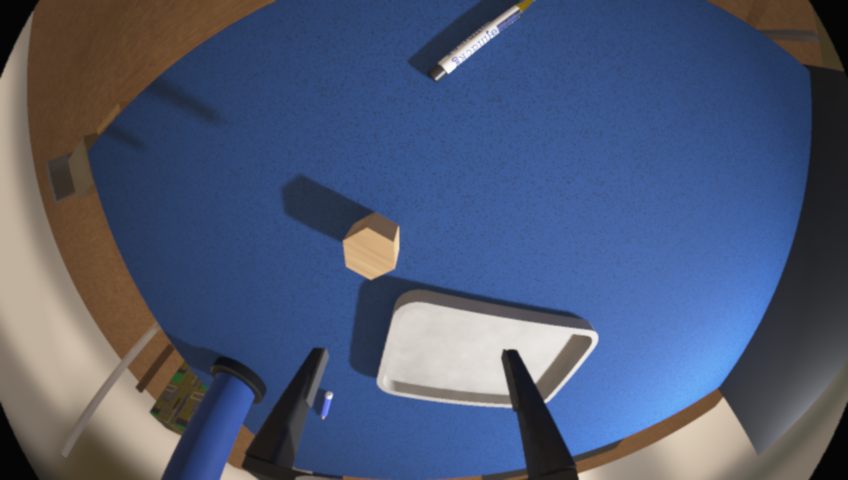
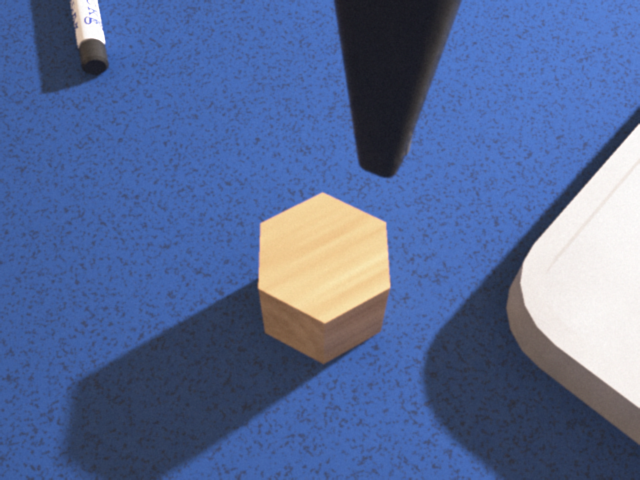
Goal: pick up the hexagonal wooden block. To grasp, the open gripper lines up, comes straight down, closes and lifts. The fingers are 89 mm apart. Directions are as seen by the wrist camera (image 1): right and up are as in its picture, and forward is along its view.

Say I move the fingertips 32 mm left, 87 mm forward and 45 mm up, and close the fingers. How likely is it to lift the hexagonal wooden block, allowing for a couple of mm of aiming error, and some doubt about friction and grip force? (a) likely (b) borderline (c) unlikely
b
